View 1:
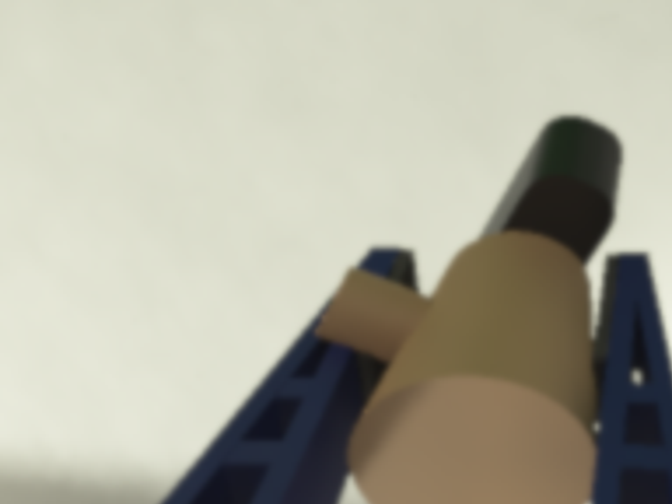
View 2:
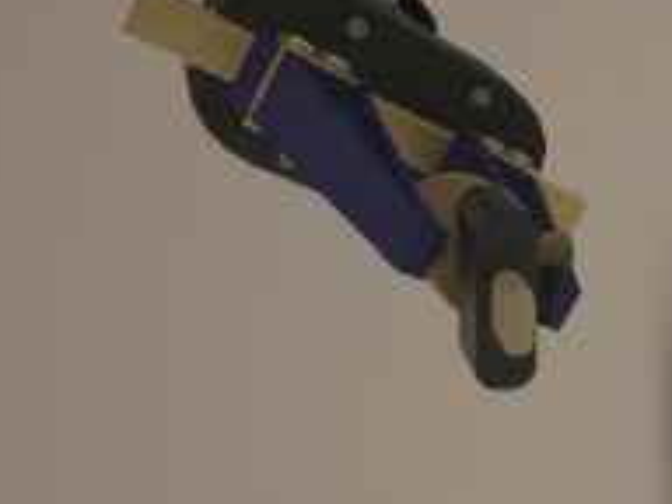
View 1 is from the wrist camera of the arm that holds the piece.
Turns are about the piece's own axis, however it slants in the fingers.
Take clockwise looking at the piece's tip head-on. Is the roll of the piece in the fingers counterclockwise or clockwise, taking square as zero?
counterclockwise
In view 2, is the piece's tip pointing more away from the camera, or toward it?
toward
